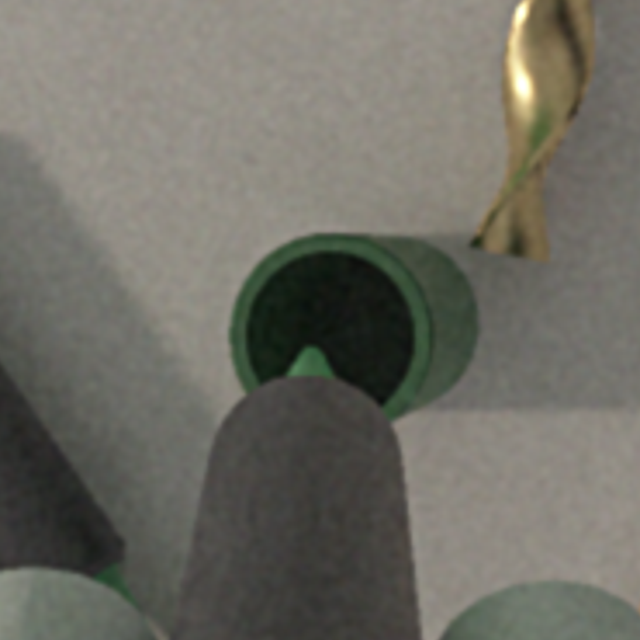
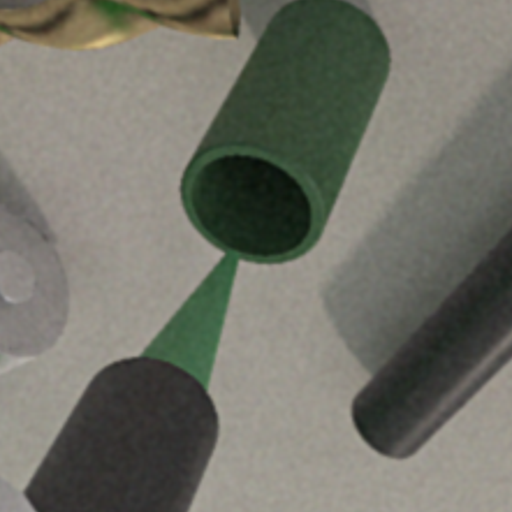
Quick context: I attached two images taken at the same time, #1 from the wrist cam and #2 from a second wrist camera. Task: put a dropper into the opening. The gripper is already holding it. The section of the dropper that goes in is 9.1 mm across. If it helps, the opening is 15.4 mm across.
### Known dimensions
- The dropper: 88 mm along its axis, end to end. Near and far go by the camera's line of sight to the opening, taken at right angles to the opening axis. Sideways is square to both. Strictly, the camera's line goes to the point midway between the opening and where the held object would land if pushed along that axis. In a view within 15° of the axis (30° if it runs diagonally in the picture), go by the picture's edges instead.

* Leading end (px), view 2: x=232, y=257
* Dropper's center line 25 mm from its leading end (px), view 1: x=307, y=435
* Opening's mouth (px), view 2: x=251, y=206
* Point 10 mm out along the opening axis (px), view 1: x=308, y=342
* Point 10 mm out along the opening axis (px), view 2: x=225, y=257
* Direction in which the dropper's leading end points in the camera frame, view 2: [0.17, -0.37, 0.91]
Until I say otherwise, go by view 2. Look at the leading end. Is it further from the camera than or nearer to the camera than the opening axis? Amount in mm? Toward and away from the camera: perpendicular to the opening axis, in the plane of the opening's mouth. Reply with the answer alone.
1.3 mm nearer
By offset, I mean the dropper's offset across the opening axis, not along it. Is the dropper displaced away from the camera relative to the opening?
No
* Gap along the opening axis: 10.8 mm
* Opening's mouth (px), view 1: x=330, y=337
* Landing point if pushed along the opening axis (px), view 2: x=259, y=201
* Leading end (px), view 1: x=311, y=358
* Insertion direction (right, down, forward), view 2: [0.26, -0.56, 0.79]
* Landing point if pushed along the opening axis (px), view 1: x=334, y=352
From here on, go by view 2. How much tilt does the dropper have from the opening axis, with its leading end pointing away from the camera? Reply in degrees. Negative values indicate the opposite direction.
14.1
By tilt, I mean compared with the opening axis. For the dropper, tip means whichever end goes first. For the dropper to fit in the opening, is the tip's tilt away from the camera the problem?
Yes
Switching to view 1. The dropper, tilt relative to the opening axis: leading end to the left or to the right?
Left
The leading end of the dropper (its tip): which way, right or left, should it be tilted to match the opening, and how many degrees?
Right, 9.9°
